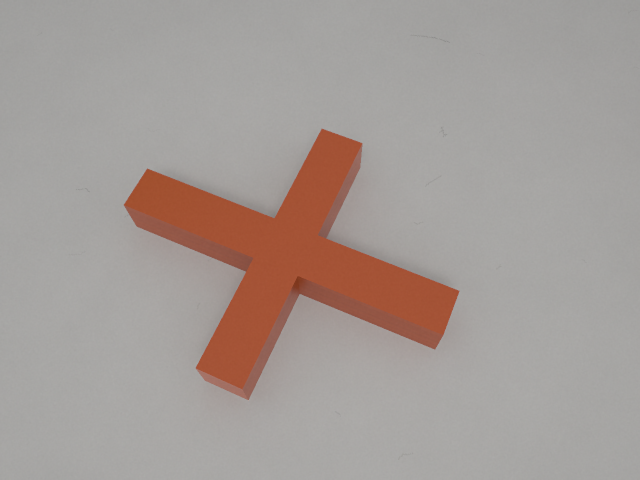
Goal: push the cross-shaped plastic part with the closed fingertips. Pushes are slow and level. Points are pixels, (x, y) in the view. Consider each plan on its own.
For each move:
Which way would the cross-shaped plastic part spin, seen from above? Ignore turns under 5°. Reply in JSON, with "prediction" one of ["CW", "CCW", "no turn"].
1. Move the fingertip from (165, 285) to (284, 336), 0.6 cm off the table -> {"prediction": "CCW"}
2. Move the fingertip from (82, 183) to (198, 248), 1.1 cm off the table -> {"prediction": "CCW"}
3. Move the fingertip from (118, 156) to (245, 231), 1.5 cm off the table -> {"prediction": "no turn"}
